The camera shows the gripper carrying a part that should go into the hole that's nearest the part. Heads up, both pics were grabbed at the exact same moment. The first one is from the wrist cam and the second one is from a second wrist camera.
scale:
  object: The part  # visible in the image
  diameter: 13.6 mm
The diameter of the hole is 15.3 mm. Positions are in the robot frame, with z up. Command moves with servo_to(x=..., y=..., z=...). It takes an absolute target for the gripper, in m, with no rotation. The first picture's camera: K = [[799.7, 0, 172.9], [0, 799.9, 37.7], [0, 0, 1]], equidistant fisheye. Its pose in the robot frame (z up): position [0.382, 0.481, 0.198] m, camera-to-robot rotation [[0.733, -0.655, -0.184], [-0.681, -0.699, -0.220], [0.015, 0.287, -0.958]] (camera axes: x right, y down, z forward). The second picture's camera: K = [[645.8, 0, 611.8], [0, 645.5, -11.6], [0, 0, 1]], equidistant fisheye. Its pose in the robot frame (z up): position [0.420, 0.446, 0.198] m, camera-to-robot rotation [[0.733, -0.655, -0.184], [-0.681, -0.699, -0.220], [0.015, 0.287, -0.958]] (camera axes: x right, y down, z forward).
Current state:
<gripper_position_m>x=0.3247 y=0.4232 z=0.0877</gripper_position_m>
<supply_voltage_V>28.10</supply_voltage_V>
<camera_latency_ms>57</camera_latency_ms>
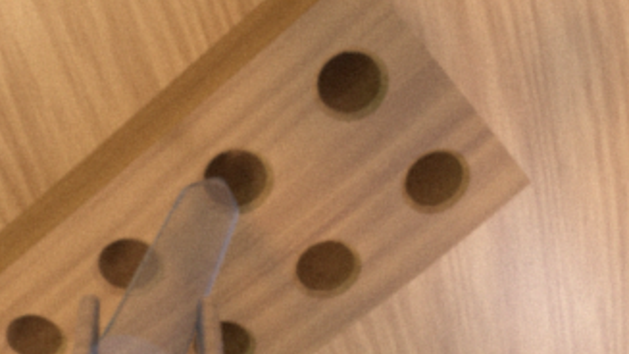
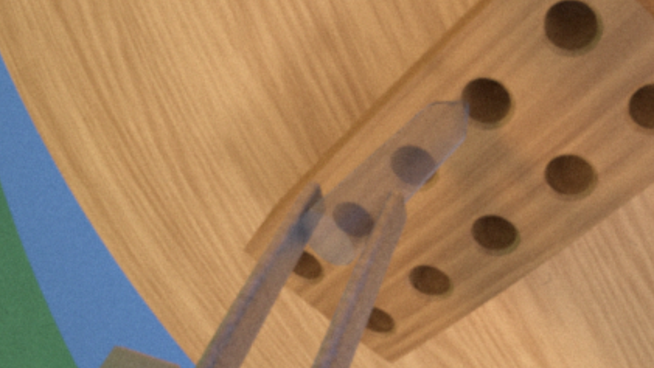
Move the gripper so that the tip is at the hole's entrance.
servo_to(x=0.3261, y=0.4178, z=0.0803)

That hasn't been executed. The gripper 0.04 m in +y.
servo_to(x=0.3247, y=0.4632, z=0.0877)
